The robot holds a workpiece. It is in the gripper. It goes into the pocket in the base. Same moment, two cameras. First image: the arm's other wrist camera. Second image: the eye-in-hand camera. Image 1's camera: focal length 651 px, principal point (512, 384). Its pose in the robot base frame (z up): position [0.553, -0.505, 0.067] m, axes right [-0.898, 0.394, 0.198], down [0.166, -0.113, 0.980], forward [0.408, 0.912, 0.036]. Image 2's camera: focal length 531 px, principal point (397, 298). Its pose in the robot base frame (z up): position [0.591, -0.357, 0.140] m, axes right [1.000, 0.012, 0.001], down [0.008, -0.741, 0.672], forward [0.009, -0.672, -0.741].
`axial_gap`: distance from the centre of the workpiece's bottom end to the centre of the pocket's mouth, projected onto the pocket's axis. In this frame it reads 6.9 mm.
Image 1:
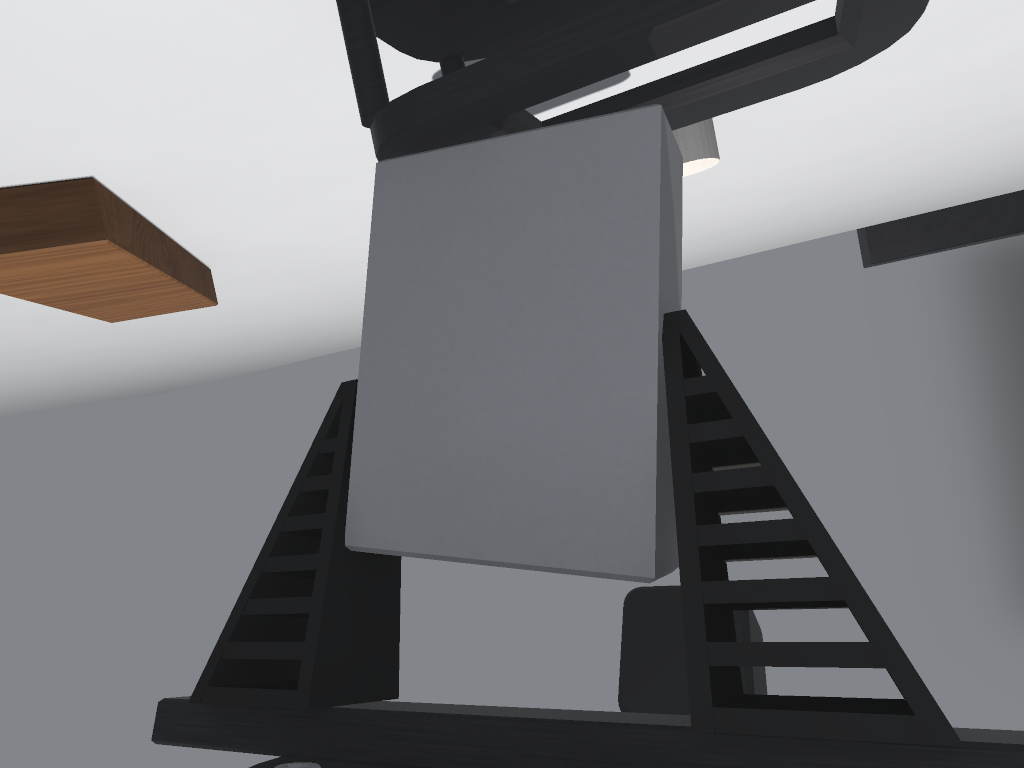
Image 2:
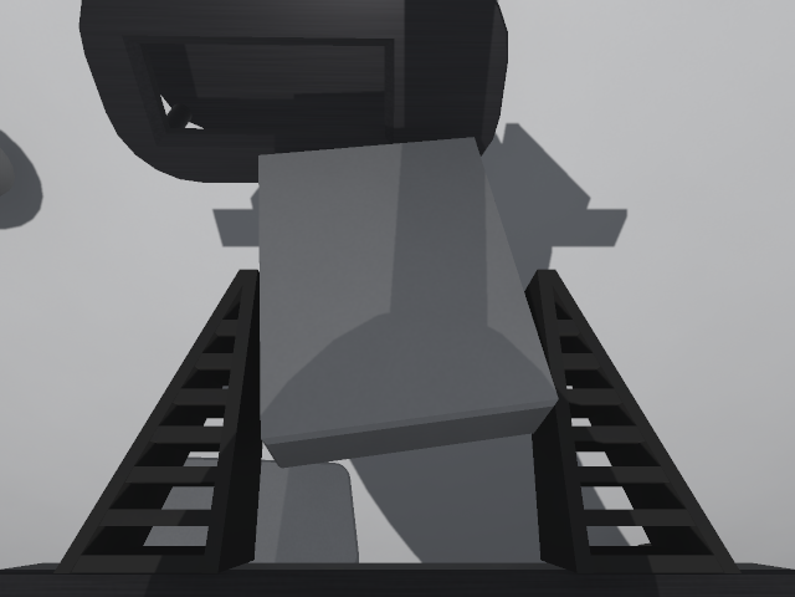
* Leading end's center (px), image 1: (524, 155)
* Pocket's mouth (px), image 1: (670, 85)
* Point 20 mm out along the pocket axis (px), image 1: (695, 215)
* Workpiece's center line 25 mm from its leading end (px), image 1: (517, 320)
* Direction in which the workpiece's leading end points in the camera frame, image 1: [0.05, -0.99, 0.15]
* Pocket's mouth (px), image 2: (267, 96)
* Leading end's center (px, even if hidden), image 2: (368, 169)
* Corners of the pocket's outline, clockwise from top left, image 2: (135, 46), (384, 49), (384, 140), (163, 137)
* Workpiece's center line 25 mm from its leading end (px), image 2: (384, 264)
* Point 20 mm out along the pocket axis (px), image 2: (247, 140)
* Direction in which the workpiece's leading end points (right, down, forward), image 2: [-0.14, -0.84, 0.53]
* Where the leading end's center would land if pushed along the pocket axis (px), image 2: (370, 153)
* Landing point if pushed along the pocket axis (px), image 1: (515, 109)
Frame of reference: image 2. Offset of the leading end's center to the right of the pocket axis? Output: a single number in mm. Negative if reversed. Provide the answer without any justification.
23.6
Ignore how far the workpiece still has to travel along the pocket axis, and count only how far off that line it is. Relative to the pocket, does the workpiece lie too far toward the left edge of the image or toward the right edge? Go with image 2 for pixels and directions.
It lies too far toward the right edge.
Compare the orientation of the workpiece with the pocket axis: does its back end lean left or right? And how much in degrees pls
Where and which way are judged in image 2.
12.7° right
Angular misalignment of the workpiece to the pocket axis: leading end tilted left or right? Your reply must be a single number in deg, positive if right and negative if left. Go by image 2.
-12.7
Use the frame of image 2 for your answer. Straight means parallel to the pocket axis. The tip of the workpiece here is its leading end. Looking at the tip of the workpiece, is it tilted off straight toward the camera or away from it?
Toward
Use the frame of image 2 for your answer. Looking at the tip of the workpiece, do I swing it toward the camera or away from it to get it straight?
Away
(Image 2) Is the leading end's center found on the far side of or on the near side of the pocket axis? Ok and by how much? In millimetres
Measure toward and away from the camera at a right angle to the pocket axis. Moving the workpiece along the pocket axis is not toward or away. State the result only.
5.7 mm to the far side
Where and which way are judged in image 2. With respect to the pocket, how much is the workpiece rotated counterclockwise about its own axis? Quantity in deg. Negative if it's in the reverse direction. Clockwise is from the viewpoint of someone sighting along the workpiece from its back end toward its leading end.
0.7
